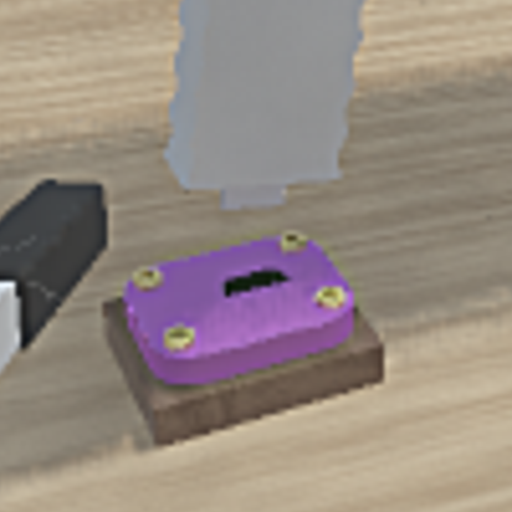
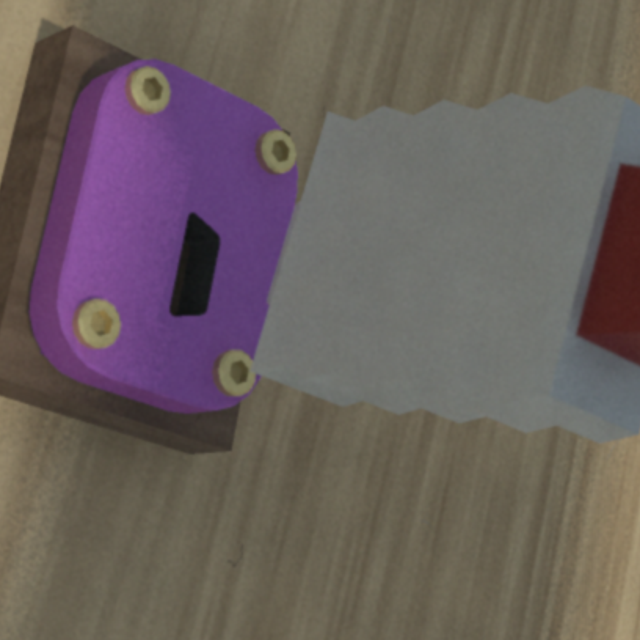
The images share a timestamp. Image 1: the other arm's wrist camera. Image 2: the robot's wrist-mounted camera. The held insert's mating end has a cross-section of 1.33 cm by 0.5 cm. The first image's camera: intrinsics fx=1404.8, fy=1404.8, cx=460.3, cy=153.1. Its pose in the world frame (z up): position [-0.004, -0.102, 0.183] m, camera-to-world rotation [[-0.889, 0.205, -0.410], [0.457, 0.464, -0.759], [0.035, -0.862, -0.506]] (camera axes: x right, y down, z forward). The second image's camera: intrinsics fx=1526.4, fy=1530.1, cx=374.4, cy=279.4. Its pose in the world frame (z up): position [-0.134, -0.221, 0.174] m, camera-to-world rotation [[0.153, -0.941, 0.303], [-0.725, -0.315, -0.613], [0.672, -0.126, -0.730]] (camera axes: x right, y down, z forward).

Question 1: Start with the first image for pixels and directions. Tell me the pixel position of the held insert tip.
[248, 201]
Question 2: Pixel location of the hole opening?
[253, 280]
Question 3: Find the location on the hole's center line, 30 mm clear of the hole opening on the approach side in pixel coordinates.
[247, 151]
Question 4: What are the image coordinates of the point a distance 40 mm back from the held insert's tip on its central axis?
[272, 12]
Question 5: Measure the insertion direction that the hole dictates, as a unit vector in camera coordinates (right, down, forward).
[-0.03, 0.86, 0.51]
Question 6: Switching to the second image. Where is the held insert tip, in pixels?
[296, 259]
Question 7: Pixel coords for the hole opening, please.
[196, 268]
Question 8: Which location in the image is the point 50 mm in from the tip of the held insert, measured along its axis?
[612, 266]
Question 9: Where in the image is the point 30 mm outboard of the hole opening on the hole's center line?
[352, 233]
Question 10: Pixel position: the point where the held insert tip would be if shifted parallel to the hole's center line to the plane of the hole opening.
[209, 277]
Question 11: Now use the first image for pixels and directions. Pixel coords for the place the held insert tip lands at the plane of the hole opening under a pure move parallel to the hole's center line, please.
[251, 274]
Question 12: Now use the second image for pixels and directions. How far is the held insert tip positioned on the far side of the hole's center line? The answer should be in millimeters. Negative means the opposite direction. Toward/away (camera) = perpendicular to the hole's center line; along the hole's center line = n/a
+1.8
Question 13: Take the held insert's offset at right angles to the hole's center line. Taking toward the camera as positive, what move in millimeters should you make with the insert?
1.8 mm
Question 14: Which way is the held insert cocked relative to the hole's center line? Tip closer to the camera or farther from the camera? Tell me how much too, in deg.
farther, 4.7°
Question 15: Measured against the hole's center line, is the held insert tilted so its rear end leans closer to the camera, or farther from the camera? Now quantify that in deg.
closer, 4.7°
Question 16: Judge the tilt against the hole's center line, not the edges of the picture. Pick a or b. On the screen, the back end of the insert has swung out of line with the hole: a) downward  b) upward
a
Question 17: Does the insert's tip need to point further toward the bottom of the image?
Yes
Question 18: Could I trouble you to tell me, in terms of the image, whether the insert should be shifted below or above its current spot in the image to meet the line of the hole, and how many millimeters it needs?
Above, 1.5 mm
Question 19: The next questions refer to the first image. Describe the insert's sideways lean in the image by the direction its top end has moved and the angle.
Right, 8.8°
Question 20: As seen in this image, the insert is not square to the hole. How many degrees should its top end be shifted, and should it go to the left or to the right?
8.8 degrees, to the left
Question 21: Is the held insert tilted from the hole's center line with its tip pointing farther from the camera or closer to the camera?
closer
